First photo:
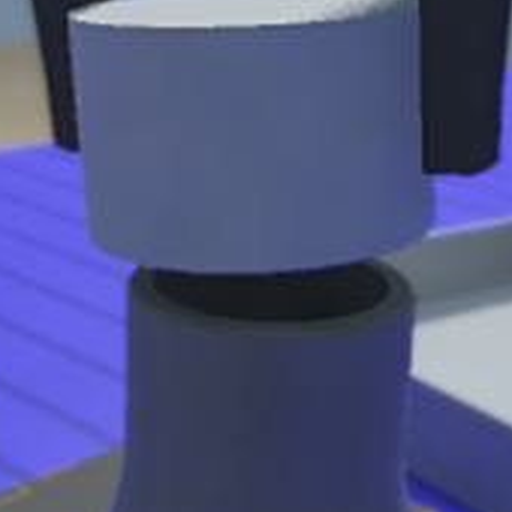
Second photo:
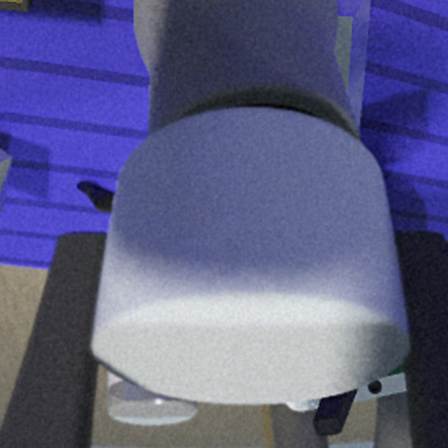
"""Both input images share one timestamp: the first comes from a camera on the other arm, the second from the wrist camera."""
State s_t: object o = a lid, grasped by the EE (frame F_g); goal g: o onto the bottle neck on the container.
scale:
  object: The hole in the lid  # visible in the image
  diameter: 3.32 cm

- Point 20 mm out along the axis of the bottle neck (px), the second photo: [271, 292]
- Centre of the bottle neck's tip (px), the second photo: [255, 167]
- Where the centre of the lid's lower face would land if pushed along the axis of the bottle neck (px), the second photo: [246, 169]
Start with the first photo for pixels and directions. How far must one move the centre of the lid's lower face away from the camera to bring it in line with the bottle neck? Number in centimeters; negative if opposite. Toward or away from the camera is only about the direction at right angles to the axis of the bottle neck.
0.0
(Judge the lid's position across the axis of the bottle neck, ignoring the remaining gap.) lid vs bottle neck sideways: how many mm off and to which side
1 mm, left
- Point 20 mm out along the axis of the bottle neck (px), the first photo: [278, 96]
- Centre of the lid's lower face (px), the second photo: [250, 203]
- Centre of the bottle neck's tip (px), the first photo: [271, 280]
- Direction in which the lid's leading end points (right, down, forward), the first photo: [0.04, 0.95, 0.30]
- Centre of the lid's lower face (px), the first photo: [262, 224]
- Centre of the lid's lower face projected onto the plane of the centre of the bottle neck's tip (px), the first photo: [260, 279]
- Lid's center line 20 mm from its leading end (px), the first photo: [253, 34]
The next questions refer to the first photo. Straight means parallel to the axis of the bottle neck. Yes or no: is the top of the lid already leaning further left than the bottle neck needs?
yes
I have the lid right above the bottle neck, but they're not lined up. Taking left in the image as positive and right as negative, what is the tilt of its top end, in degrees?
5°
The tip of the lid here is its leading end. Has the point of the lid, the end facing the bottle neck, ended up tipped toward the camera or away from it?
Toward the camera
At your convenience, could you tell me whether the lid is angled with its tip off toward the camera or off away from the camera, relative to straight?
Toward
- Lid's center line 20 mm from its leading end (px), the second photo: [250, 339]
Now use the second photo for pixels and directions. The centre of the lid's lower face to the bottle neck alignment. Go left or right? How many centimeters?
Right, 0.1 cm
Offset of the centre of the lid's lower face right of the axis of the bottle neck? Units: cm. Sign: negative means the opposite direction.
-0.1
